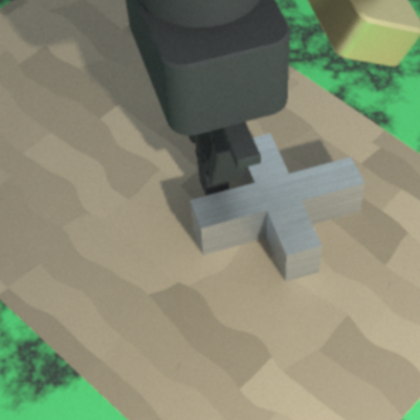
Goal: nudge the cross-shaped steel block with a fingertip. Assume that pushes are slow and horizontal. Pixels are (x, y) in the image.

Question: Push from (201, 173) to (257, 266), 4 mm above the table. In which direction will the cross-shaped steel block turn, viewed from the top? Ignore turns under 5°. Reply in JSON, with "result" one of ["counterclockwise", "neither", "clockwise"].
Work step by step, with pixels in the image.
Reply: In the image, it goes mostly down.
The center of mass is at (277, 205). Projected to the push's height, it's at (277, 215).
The push's line passes left of the center of mass.
Pushing down, left of the center of mass, turns it counterclockwise.
Answer: {"result": "counterclockwise"}
